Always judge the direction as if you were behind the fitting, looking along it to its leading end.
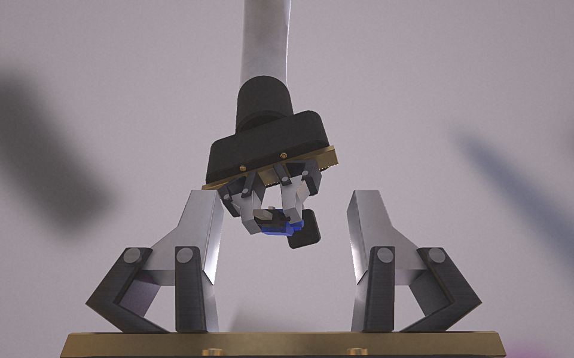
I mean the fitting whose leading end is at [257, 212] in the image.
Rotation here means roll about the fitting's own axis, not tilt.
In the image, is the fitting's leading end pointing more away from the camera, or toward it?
Toward

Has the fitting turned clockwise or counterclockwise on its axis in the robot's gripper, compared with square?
Counterclockwise
